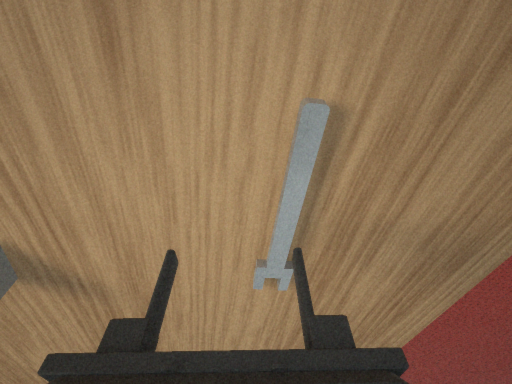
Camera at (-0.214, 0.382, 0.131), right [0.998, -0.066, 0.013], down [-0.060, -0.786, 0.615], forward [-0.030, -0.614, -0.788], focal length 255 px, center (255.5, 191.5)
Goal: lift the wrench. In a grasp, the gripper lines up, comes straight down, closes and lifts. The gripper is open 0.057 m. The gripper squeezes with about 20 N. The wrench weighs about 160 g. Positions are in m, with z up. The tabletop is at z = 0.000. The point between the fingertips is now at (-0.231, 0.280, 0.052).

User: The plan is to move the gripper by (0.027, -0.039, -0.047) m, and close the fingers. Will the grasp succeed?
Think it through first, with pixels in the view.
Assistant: Open fingertips: (242, 236) and (321, 234)
Their height above the table: 0.005 m
Way in: clear.
The fingers overlap it by 0.003 m from their tips.
Width at the pads: 0.014 m
Once gripped, the pads press on it about 5° from head-on.
Weight: about 160 g
Center of mass: (284, 227), 0.008 m horizontally from the middle of where it's gripped
The pads can hold that.
Answer: Yes.

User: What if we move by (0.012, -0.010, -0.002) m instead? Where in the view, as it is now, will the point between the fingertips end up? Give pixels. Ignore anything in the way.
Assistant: (260, 264)

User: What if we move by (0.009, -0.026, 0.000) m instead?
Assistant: (255, 285)

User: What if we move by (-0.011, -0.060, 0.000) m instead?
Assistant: (228, 316)

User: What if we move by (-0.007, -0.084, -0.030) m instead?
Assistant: (239, 292)

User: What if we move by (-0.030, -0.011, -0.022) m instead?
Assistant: (187, 240)

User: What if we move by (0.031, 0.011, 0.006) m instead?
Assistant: (301, 248)

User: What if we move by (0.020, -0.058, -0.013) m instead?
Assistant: (275, 293)

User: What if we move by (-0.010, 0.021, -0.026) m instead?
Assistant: (213, 192)
